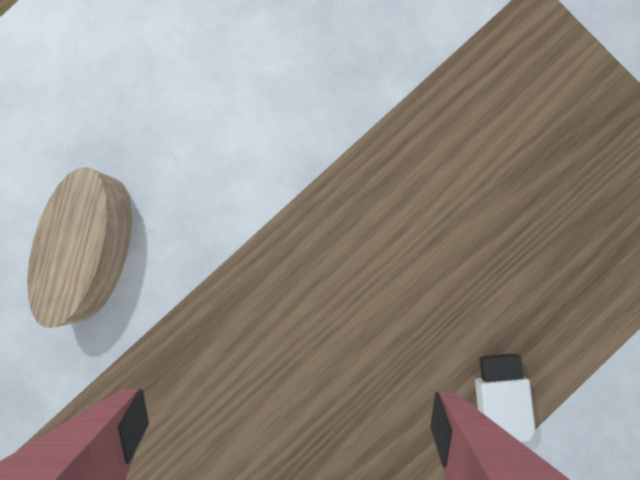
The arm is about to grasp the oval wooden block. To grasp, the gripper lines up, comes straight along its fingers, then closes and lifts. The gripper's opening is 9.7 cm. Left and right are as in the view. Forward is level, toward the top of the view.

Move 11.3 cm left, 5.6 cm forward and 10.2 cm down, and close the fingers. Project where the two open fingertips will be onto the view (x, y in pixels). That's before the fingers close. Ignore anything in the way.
[30, 250] and [193, 252]

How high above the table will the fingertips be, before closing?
2.4 cm

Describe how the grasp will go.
It's held firmly, and lifts cleanly.

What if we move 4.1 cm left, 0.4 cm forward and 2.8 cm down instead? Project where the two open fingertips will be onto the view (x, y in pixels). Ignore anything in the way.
[76, 371] and [314, 373]

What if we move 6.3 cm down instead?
[199, 362] and [397, 364]

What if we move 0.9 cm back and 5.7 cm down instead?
[196, 384] and [400, 387]

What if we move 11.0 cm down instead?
[222, 343] and [383, 344]

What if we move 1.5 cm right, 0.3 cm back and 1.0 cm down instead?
[199, 404] and [467, 407]

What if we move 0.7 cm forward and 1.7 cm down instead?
[165, 371] and [419, 374]

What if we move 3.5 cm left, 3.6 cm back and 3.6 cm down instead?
[97, 463] and [327, 466]

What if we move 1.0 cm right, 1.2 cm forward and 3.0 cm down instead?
[201, 351] and [436, 353]
